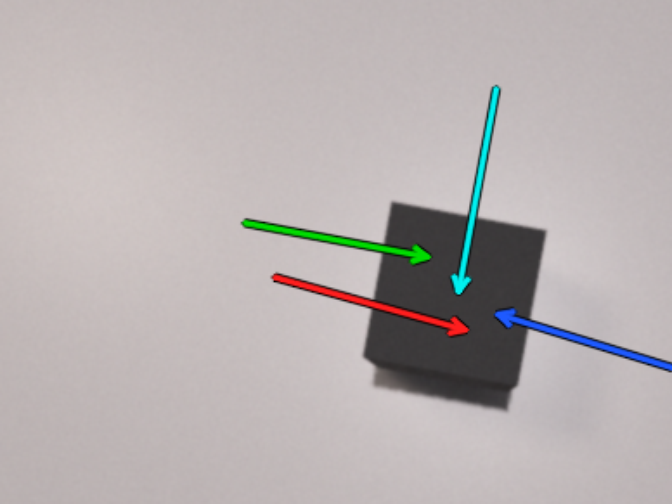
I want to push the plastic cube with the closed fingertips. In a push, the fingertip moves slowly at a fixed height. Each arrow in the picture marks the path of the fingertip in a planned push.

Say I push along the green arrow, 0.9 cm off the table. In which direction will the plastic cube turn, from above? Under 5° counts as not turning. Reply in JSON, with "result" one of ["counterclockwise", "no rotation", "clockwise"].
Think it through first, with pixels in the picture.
The push goes from (245, 223) to (427, 256).
In the picture, it goes mostly right.
The center of mass is at (454, 304). Projected to the push's height, it's at (455, 309).
The push's line passes above the center of mass.
Pushing right, above the center of mass, turns it clockwise.
Answer: {"result": "clockwise"}
